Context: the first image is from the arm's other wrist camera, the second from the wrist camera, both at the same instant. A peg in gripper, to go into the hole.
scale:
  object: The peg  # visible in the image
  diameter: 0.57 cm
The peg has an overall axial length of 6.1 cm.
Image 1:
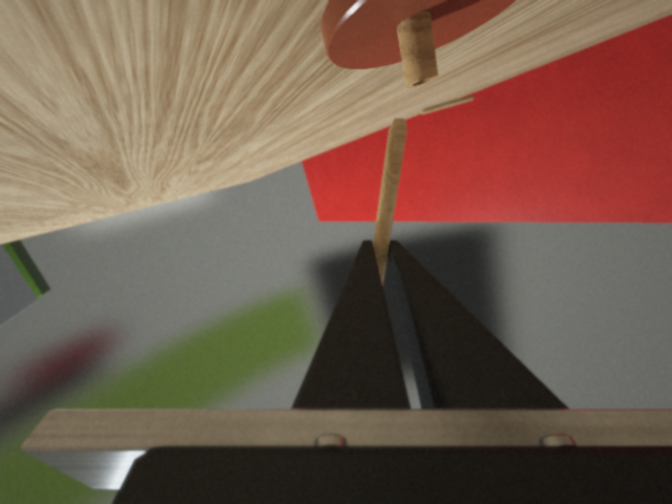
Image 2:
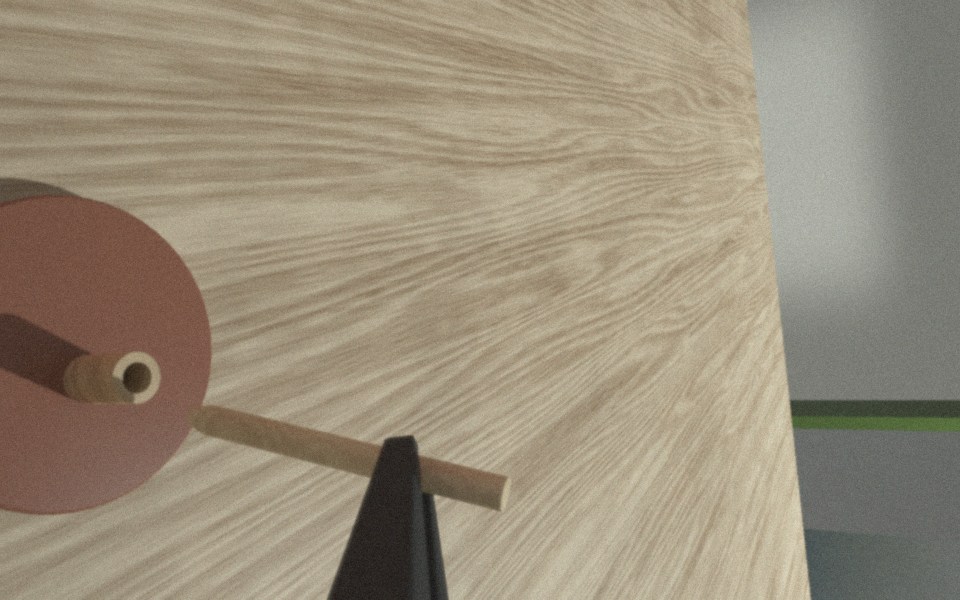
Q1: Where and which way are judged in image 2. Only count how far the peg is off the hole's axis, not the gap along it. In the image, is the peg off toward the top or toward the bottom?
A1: Bottom

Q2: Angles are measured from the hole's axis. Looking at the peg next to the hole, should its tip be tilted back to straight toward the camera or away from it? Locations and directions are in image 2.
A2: Its tip should be tilted back away from the camera.

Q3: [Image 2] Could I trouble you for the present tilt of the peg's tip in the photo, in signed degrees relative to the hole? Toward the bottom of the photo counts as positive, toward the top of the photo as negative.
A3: -11.8°

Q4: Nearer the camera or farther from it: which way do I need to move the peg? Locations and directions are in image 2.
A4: Nearer the camera.
